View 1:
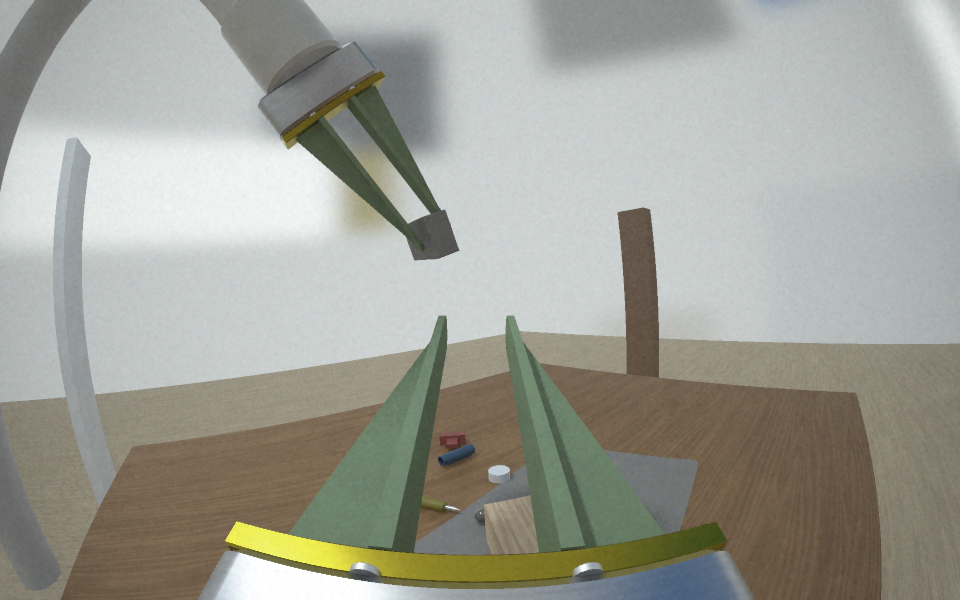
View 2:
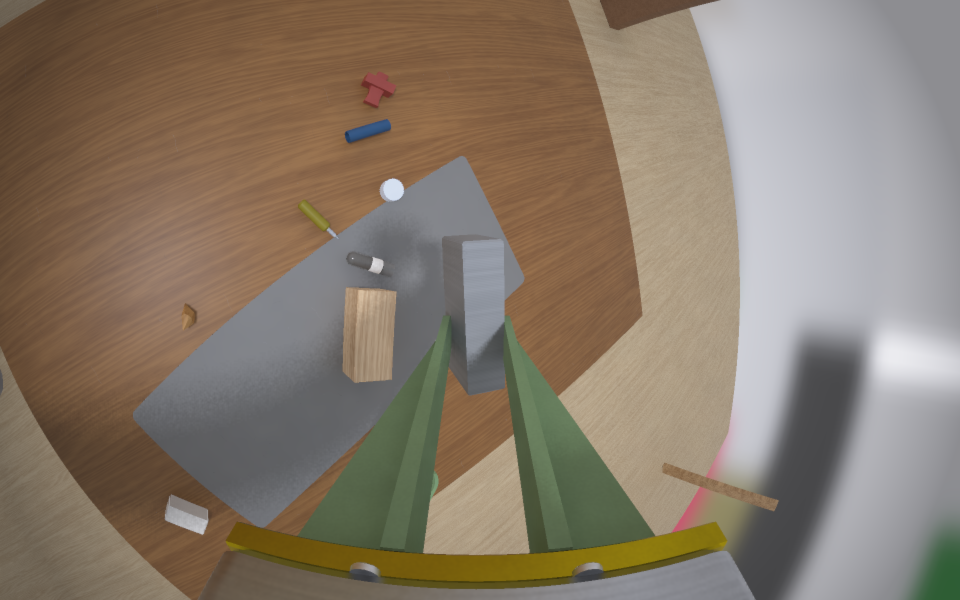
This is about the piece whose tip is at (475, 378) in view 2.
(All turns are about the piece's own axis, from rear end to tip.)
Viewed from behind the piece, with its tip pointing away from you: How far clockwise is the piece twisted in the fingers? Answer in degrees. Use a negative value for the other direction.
-19.8

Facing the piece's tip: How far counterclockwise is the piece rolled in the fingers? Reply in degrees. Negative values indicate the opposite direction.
-19.8

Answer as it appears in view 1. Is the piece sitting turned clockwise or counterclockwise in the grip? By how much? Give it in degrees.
19.8 deg clockwise
